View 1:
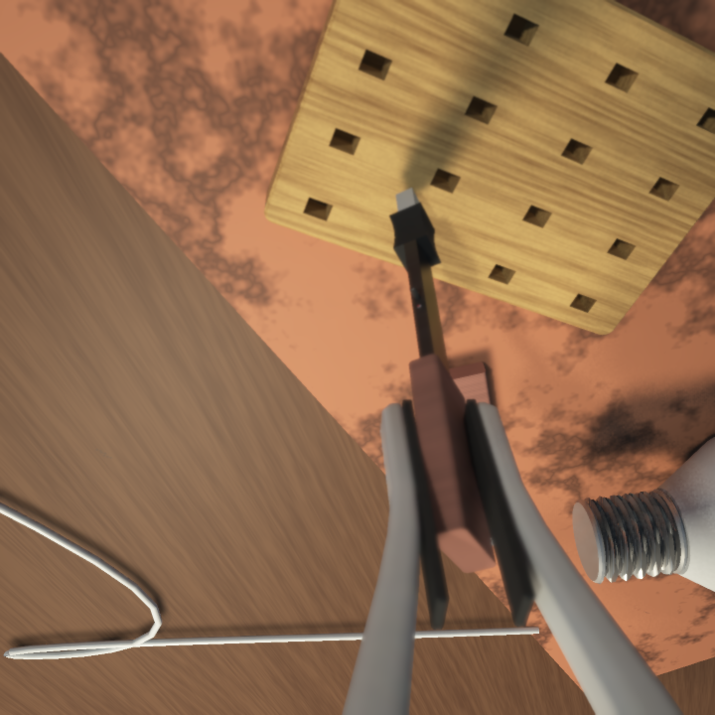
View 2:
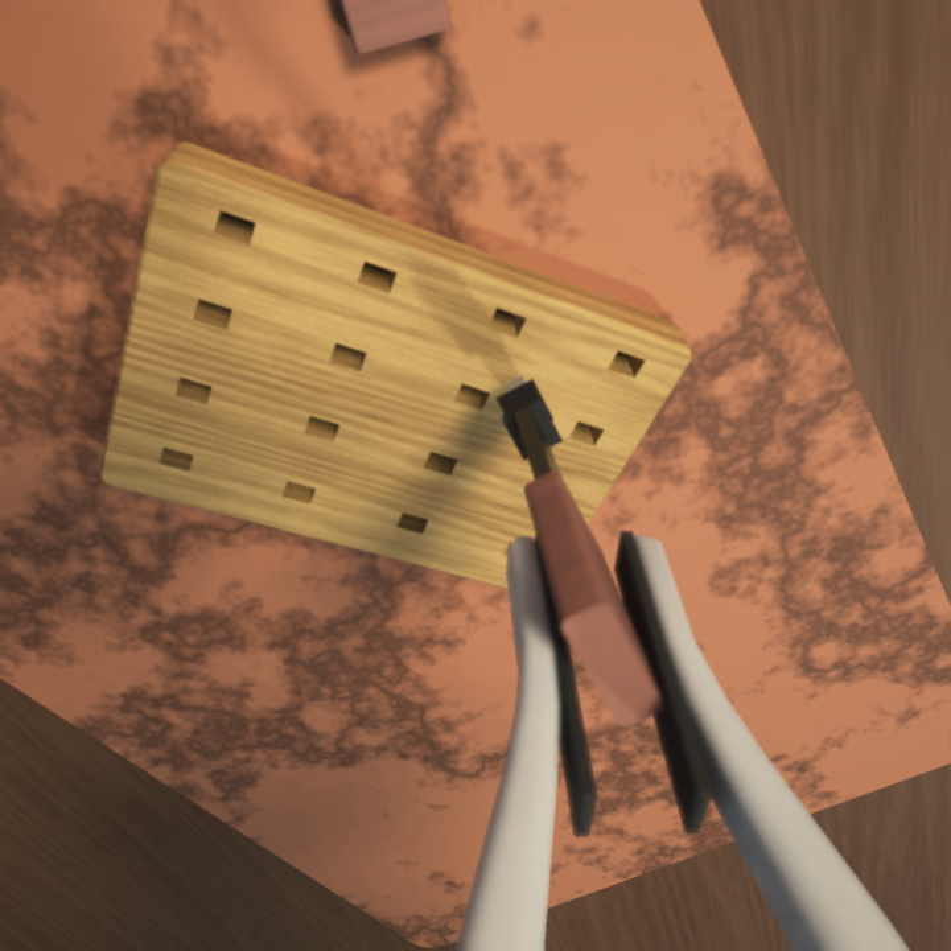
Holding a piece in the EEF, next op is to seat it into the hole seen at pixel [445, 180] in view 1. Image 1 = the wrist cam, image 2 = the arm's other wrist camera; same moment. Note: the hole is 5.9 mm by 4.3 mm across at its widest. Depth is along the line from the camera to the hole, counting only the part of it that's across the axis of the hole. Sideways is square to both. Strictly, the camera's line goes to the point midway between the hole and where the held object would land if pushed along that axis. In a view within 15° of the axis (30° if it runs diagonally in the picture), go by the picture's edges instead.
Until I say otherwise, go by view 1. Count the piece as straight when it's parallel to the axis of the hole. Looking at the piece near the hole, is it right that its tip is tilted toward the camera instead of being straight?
Yes
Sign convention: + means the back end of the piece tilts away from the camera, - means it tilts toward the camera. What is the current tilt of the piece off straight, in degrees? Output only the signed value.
+11.4
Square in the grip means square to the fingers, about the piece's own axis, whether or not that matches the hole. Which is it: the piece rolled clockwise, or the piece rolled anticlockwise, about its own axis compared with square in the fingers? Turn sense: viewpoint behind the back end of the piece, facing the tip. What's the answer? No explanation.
anticlockwise
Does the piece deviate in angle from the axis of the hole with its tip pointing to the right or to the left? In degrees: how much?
5.2 degrees right
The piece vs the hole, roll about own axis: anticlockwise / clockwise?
clockwise
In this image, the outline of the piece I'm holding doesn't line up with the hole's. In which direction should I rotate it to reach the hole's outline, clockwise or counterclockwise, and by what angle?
Counterclockwise, 40.7°.
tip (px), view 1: (408, 199)
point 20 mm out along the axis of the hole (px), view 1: (461, 219)
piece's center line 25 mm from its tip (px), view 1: (420, 275)
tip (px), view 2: (519, 392)
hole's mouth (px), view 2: (472, 397)
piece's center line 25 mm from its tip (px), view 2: (537, 444)
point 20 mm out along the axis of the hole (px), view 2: (478, 458)
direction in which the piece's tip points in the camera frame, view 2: [-0.07, -0.42, 0.91]
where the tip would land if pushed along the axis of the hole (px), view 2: (517, 383)
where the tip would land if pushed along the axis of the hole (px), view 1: (406, 193)
